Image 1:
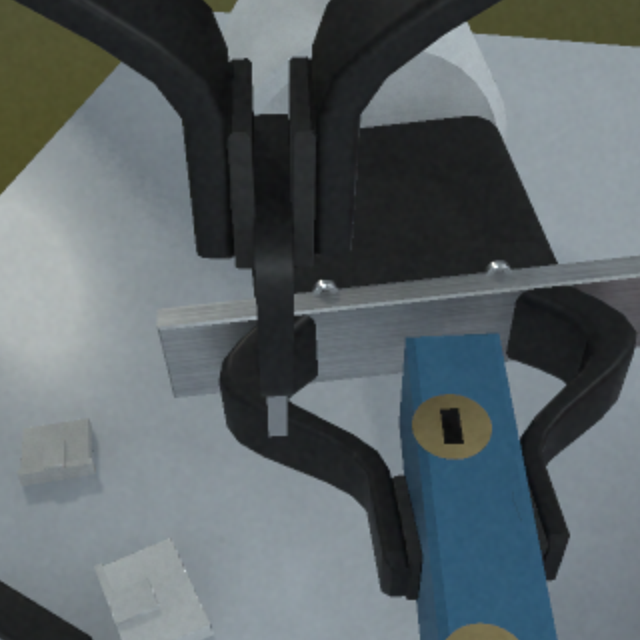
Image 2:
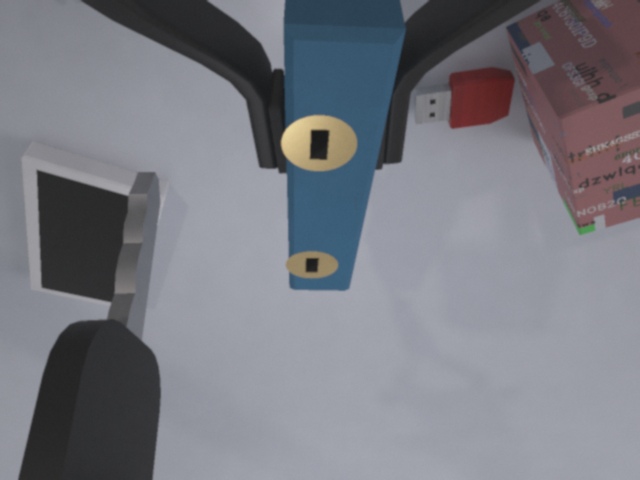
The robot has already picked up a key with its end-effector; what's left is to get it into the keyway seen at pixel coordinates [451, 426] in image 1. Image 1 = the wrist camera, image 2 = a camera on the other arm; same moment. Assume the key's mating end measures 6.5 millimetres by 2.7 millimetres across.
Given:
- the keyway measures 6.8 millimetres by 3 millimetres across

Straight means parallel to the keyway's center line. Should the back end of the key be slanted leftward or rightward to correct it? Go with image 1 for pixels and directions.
It should be slanted leftward.
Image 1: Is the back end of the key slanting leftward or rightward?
It slants rightward.
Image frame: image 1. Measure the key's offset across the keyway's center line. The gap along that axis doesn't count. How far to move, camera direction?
4.7 mm away from the camera.
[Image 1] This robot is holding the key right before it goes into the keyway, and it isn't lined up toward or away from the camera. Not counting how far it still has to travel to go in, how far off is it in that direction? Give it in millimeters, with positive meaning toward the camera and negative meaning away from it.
+4.7 mm
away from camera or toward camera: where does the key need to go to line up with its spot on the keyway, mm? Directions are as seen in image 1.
away from camera, 4.7 mm
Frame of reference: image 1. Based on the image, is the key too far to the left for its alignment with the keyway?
Yes
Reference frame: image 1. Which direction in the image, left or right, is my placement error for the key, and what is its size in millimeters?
Left, 27.0 mm
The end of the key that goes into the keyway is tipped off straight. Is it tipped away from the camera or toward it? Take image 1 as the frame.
away
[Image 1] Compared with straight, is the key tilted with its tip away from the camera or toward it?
It's tilted with its tip away from the camera.
